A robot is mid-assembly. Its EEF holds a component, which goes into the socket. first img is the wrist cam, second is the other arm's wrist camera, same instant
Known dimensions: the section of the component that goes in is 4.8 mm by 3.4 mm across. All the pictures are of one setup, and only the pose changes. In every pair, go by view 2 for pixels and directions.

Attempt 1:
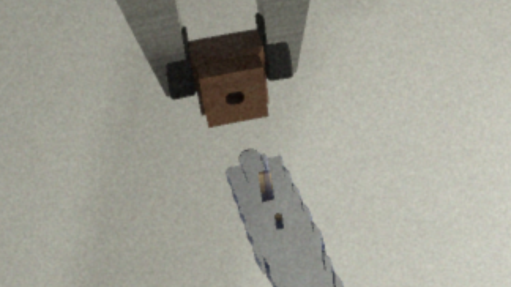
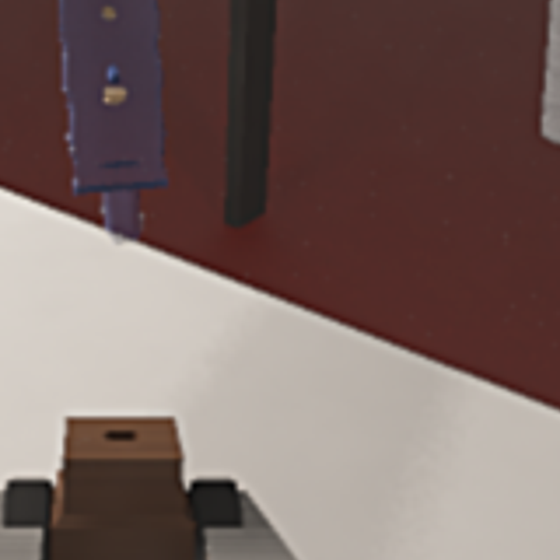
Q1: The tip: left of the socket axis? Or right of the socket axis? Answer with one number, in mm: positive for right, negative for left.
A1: 0

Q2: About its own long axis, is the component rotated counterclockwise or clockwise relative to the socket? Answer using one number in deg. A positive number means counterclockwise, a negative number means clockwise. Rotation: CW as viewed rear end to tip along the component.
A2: 0.0

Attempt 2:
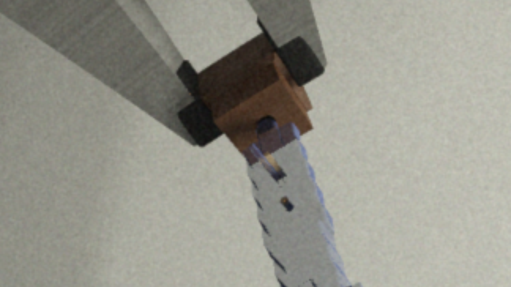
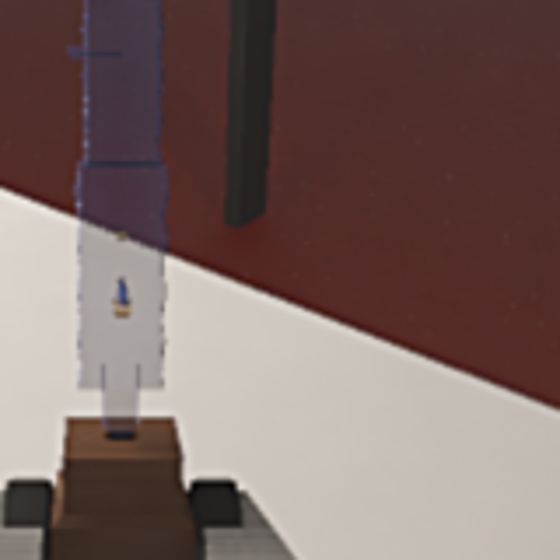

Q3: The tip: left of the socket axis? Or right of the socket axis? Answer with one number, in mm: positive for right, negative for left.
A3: 0

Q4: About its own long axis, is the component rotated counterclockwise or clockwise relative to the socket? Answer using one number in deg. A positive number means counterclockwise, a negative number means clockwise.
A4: 0.0

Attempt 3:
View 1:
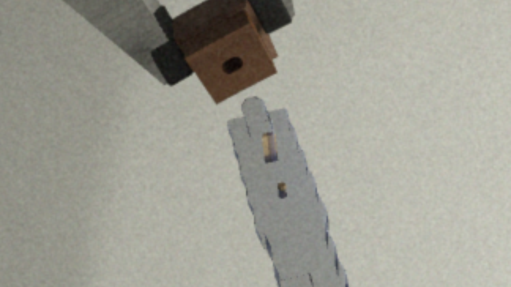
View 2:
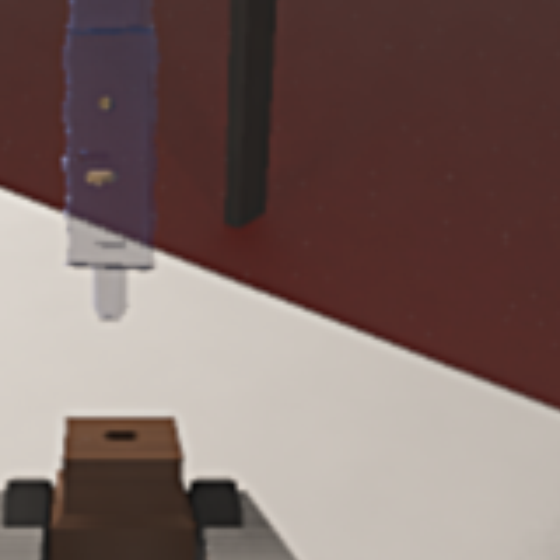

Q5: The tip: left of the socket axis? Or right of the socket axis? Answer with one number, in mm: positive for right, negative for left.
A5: -2

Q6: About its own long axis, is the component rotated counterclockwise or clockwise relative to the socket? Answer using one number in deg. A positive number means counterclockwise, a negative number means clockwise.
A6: -20.2

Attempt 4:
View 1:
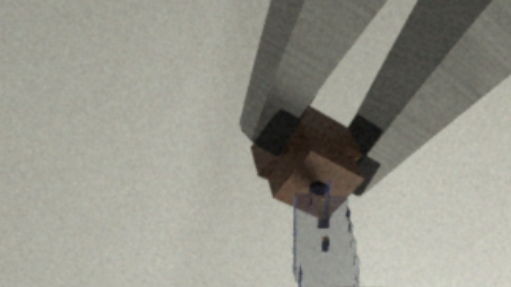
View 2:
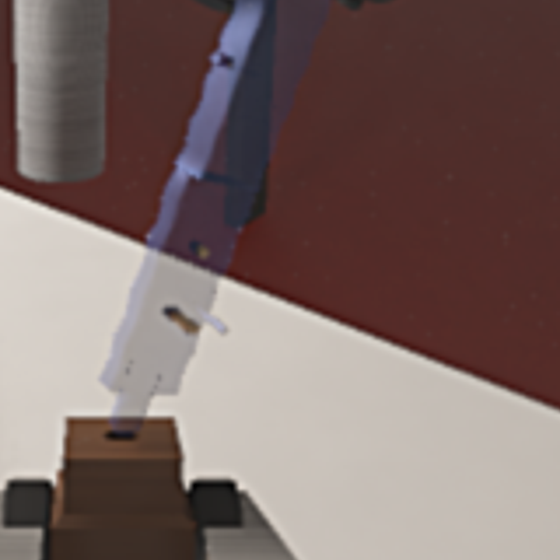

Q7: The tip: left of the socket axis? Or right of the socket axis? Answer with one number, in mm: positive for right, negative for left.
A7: 0

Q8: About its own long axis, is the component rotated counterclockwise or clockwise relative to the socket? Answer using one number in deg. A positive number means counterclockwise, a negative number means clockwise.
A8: 31.0

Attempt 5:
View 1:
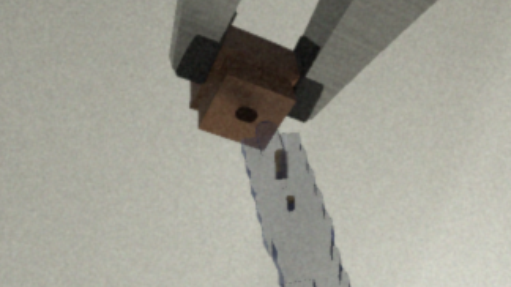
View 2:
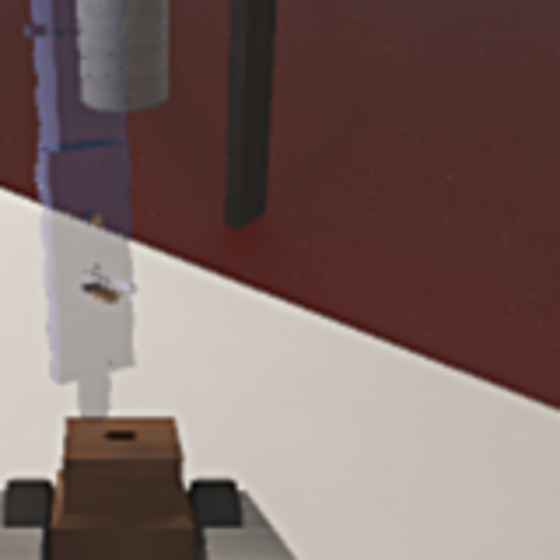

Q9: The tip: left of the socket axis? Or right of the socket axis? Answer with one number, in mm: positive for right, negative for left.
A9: -4

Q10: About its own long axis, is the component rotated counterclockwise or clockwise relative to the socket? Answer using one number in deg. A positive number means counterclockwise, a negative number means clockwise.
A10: 28.9

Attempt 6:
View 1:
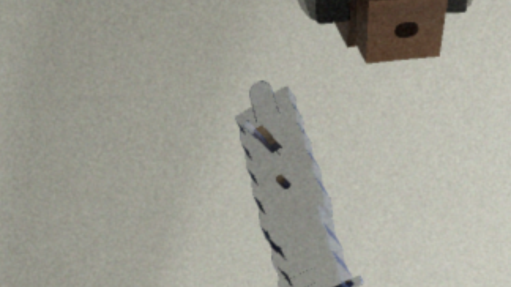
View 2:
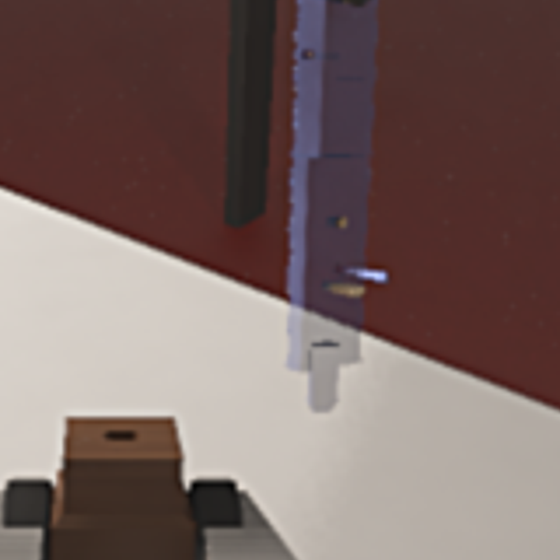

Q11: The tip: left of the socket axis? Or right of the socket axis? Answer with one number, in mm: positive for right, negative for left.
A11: 29

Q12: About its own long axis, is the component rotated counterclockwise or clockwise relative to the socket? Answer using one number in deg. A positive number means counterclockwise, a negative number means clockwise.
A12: 27.6
